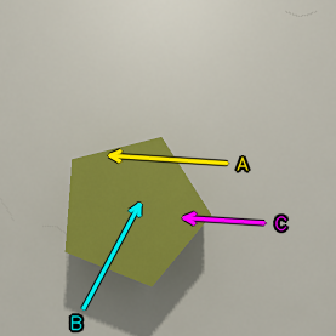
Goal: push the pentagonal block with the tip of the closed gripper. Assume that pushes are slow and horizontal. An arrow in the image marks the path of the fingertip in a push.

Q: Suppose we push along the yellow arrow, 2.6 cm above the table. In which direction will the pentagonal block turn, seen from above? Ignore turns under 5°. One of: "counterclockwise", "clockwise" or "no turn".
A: counterclockwise
